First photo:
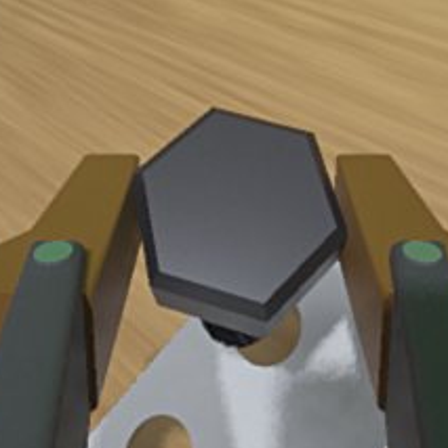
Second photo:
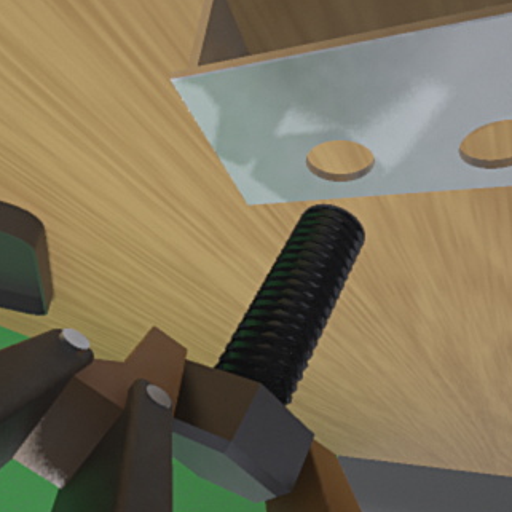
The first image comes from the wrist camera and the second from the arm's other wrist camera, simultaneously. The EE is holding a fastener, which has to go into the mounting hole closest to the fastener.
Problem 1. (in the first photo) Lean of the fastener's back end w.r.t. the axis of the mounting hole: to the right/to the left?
right
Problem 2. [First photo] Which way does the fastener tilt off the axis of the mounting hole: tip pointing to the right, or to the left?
left
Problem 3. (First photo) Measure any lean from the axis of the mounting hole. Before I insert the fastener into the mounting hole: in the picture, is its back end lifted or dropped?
Dropped
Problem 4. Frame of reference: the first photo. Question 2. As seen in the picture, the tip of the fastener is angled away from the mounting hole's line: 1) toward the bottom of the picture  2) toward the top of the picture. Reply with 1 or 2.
2
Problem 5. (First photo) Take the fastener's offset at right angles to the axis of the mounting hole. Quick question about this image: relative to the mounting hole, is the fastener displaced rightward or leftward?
It's displaced rightward.
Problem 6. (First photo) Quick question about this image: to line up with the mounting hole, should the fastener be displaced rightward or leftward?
It should be displaced leftward.
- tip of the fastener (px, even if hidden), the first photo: (237, 306)
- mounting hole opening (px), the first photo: (266, 326)
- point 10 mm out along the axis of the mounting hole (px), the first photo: (253, 316)
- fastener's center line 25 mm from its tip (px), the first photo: (237, 280)
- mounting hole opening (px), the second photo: (339, 162)
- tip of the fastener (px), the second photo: (332, 228)
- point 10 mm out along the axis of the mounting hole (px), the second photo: (337, 190)
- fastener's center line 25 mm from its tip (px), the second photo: (299, 293)
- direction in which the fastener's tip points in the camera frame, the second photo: [0.46, -0.74, 0.50]
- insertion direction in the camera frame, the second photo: [0.16, -0.92, 0.36]
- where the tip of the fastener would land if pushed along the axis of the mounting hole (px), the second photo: (339, 159)
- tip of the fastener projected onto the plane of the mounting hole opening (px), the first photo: (269, 329)
